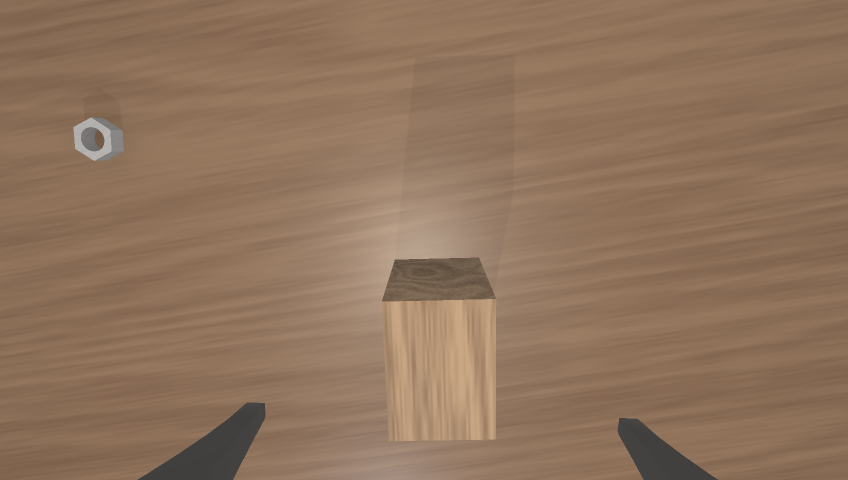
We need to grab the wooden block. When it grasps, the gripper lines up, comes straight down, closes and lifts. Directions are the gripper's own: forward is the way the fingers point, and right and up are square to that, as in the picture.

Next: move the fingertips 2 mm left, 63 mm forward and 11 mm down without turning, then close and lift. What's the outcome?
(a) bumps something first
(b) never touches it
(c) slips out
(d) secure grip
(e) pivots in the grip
d

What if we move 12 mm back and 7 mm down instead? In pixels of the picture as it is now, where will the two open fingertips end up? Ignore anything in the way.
(250, 455) and (632, 472)

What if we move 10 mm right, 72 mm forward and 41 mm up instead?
(343, 233) and (588, 243)

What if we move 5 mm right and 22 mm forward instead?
(300, 375) and (607, 388)
